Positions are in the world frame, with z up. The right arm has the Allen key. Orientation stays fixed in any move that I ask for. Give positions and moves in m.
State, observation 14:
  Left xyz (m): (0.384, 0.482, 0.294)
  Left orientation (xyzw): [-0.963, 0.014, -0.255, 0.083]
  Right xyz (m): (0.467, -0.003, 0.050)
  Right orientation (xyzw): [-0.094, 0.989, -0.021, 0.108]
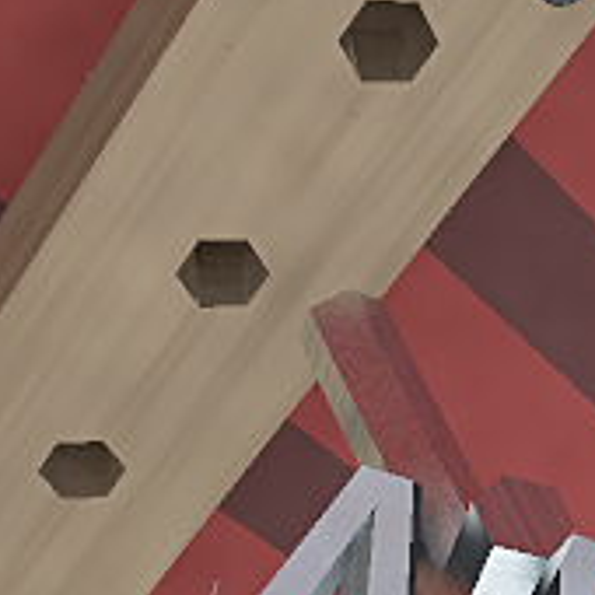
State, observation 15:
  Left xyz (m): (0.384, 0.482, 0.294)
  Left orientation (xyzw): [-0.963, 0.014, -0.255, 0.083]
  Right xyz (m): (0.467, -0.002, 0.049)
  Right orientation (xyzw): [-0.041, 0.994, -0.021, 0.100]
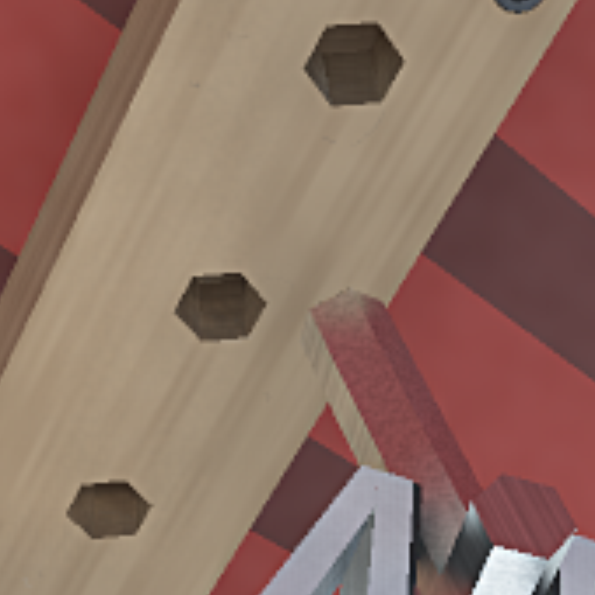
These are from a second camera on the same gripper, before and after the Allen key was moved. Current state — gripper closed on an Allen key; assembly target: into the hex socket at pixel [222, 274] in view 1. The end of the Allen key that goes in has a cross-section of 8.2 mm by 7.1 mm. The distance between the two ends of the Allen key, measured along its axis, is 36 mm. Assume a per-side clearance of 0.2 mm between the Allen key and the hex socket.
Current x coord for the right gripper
0.467 m
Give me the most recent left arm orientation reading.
[-0.963, 0.014, -0.255, 0.083]
